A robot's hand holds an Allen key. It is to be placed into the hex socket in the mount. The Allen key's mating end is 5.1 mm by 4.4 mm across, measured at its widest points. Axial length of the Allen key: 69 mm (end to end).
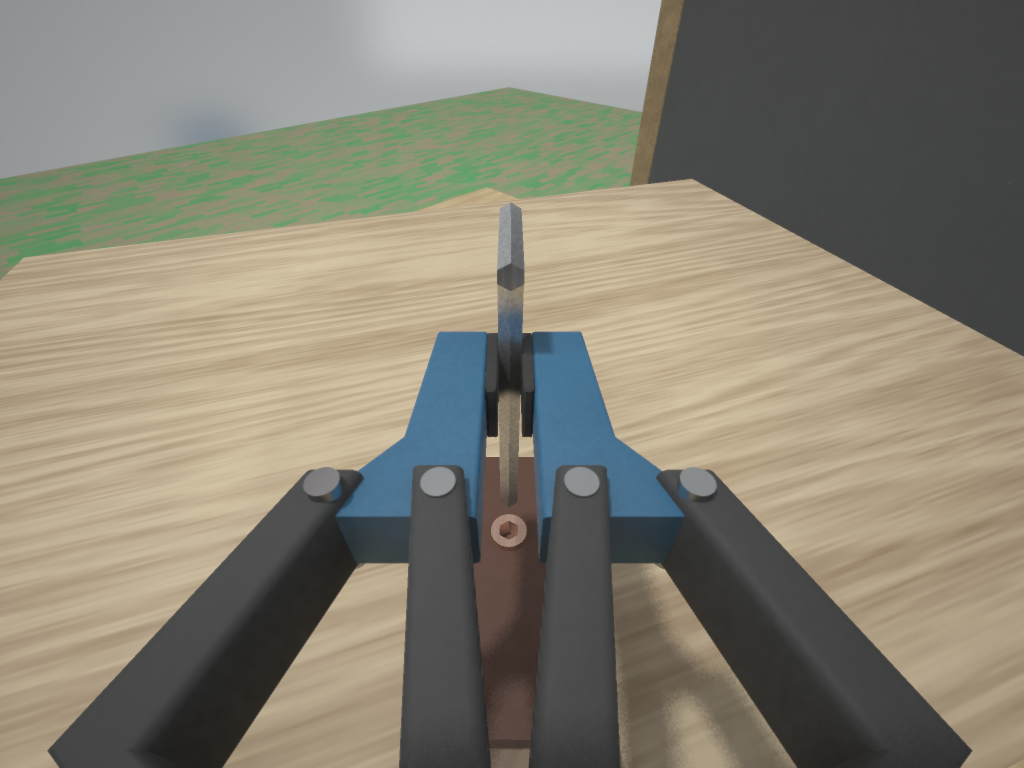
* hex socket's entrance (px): (508, 530)
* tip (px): (508, 499)
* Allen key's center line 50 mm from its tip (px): (510, 347)
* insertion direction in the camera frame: [0.00, 0.75, 0.66]
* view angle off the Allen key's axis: 33.8°
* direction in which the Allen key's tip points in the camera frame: [-0.01, 0.75, 0.66]
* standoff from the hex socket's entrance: 15.3 mm
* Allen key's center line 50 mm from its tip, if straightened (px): (509, 347)
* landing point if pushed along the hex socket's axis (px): (508, 530)
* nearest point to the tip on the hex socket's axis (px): (508, 499)
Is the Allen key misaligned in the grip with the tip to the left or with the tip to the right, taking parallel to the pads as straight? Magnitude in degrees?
left, 0.4°
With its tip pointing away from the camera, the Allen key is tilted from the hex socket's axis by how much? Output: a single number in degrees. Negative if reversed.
0.0
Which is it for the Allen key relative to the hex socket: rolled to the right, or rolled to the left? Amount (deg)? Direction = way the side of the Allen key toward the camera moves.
0.0°
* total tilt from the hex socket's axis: 0.2°
